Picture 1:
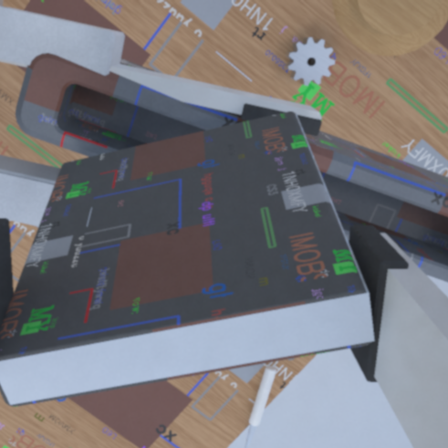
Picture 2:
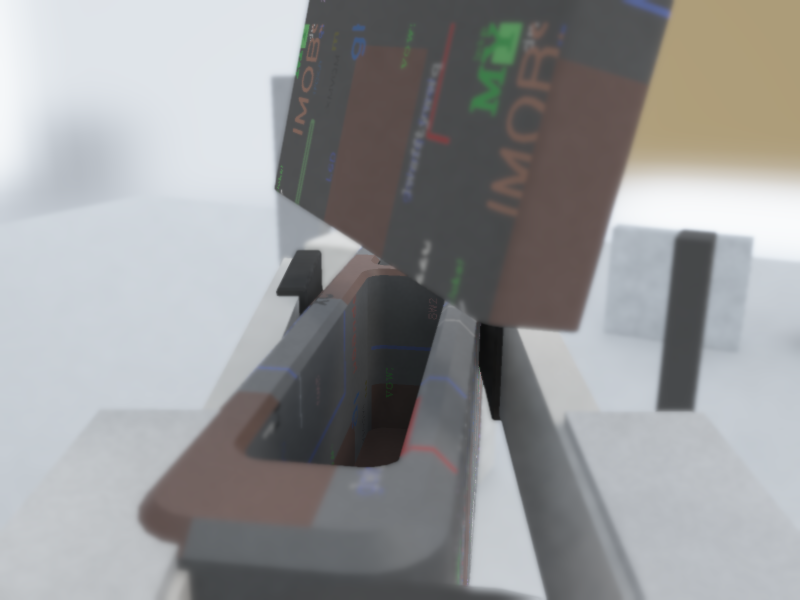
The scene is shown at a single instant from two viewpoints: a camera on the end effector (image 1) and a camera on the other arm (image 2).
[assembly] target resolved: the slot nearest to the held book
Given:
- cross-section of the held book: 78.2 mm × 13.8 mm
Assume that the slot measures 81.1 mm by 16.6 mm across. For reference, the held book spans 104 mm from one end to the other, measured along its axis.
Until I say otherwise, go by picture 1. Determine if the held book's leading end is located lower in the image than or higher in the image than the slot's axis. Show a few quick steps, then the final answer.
Leading end at (179, 156), slot at (172, 144)
Gap along the axis ≈ 13.5 mm
Pushed straight in, it lands at (179, 149)
Its miss has a component of 5.2 px toward the bottom of the picture
Scale that way ≈ 2.9 px/mm
Offset = 5.2 / 2.9 = 1.8 mm
Answer: Lower
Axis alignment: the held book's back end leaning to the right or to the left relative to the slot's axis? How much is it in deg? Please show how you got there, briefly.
Leading end at (179, 156)
50 mm back along its center line: (178, 228)
If it were straight, that would be at (178, 190)
The difference has a component of 0.1 px to the left
At about 3.79 px/mm, that's 0.1 / 3.79 = 0.0 mm
Its back end leans asin(0.0 / 50) = 0° that way
Answer: 0 degrees
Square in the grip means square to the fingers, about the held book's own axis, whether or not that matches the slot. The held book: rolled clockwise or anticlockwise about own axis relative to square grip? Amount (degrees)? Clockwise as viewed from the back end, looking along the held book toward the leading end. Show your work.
Across its leading end, its midline runs from (66, 182) to (298, 130)
Square in the fingers, that would run from (60, 154) to (299, 158)
So it's rolled about 14° anticlockwise
Answer: Anticlockwise, 14 degrees
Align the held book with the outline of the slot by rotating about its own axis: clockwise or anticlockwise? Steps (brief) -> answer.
Across its leading end, its midline runs from (66, 182) to (298, 130)
Matched to the slot, that would run from (64, 118) to (289, 193)
So it's rolled about 33° anticlockwise
Answer: Clockwise
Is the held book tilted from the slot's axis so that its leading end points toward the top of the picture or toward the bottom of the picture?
Up
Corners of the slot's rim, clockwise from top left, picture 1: (67, 80), (291, 161), (273, 205), (53, 128)
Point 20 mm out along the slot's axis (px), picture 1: (171, 154)
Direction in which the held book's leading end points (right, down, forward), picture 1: [0.03, -0.52, 0.85]
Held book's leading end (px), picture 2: (387, 242)
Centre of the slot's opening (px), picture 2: (378, 334)
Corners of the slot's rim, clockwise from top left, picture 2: (369, 269), (451, 272), (395, 465), (235, 453)
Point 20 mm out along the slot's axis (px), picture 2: (378, 202)
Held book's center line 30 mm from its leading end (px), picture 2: (433, 37)
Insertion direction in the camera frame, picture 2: [-0.01, 0.96, 0.28]
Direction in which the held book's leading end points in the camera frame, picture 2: [-0.22, 0.95, 0.23]
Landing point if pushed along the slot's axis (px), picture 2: (386, 328)
